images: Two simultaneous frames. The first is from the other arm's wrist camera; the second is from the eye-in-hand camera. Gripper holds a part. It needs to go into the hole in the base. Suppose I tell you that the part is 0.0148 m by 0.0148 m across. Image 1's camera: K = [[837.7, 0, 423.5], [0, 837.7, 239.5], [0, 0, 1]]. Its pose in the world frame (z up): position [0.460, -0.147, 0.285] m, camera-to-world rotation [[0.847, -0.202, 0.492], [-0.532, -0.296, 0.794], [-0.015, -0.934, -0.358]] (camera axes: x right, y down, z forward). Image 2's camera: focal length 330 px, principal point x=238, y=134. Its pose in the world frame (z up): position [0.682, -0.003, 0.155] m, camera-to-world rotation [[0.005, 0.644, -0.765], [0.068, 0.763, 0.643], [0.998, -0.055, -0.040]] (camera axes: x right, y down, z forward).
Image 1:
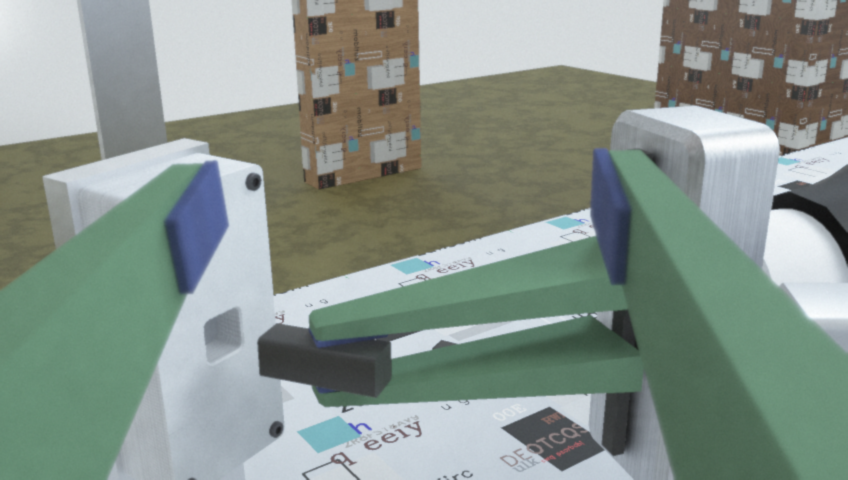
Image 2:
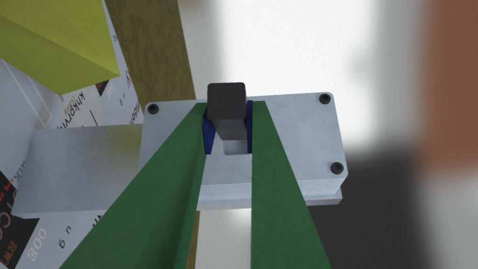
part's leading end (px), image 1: x=269, y=349
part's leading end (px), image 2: x=234, y=125
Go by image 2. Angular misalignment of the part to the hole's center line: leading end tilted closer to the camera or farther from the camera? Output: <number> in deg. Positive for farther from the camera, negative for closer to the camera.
15
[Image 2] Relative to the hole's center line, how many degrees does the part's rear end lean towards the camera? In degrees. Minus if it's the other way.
15
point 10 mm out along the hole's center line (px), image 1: x=244, y=343
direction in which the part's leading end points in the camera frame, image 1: [-0.94, -0.12, 0.31]
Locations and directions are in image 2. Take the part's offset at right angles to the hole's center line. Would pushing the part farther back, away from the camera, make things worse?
No
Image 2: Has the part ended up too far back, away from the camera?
No
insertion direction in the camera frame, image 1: [-0.82, -0.19, 0.53]
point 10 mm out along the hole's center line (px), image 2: x=236, y=132
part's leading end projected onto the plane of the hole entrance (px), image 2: x=237, y=142
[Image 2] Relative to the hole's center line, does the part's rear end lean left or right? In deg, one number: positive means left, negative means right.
2
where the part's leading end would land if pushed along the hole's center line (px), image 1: x=227, y=334
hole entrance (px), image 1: x=224, y=335
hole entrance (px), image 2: x=237, y=140
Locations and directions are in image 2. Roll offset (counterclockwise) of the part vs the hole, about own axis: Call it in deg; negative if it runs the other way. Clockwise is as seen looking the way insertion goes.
-2
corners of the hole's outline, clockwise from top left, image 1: x=203, y=323, x=239, y=306, x=243, y=347, x=209, y=366
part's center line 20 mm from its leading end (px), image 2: x=231, y=116
